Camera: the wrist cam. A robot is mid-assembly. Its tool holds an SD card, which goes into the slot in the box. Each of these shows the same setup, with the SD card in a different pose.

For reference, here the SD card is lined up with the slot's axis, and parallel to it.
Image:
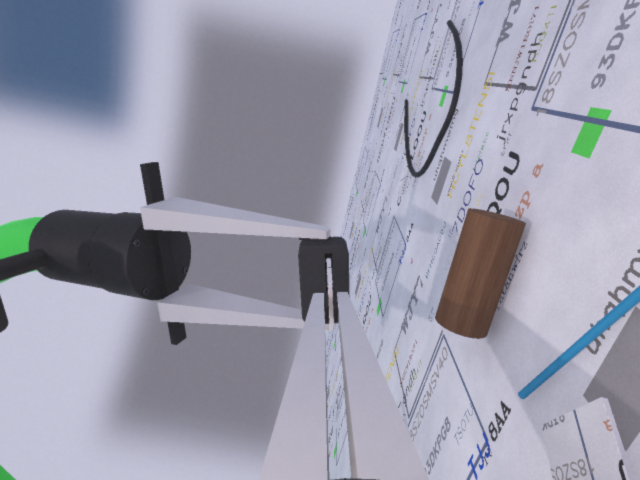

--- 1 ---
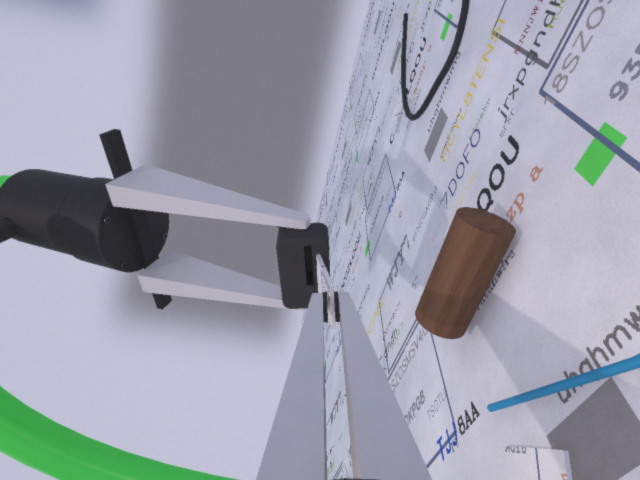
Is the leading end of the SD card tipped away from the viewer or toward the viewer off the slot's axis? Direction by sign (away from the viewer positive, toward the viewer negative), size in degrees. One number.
7
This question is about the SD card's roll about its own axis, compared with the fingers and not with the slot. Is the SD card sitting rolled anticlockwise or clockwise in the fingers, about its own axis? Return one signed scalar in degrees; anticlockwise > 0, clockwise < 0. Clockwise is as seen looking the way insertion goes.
1
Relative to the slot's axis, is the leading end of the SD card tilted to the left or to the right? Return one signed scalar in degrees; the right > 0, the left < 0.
-11
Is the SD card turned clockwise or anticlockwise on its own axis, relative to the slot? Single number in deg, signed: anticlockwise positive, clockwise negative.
0
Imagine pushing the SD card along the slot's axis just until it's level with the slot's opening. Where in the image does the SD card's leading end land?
[319, 272]
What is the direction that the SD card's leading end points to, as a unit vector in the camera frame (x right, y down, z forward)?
[-0.20, -0.42, 0.89]

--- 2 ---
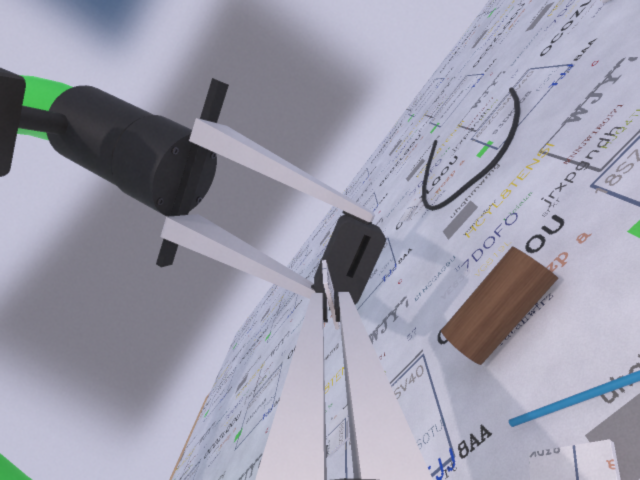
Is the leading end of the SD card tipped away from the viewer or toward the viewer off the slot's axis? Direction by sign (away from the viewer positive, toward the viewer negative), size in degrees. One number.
0
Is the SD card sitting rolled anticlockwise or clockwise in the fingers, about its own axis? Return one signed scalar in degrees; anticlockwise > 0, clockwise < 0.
11
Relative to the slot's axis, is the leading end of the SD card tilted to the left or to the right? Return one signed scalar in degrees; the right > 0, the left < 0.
0
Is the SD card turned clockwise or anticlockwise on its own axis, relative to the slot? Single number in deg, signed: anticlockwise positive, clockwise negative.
35
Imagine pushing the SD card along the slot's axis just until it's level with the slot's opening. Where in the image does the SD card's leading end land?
[328, 273]
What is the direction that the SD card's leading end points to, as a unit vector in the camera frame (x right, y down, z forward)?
[-0.01, -0.28, 0.96]

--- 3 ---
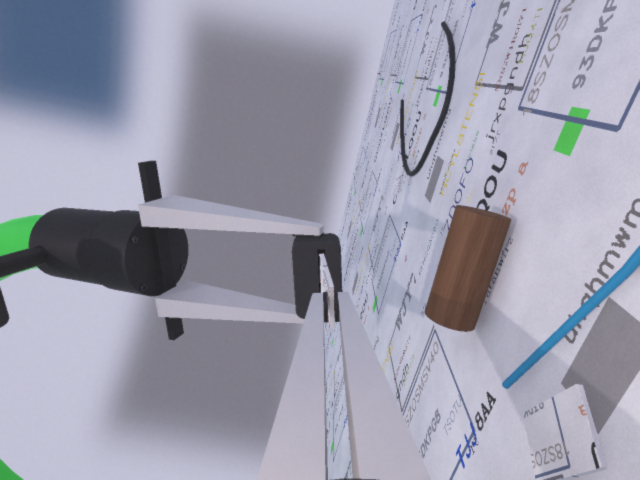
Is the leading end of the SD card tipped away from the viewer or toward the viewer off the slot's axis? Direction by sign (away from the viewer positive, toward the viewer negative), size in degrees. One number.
-8
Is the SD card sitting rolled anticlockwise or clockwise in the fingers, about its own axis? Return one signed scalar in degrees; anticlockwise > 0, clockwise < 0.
-1
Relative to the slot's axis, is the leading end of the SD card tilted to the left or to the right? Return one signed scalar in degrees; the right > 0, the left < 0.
-8
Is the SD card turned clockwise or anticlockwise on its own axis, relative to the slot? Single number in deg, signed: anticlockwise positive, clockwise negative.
0
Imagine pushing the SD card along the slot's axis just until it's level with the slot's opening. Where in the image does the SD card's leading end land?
[322, 265]
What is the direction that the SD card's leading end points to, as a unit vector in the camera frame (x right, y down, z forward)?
[-0.14, -0.43, 0.89]
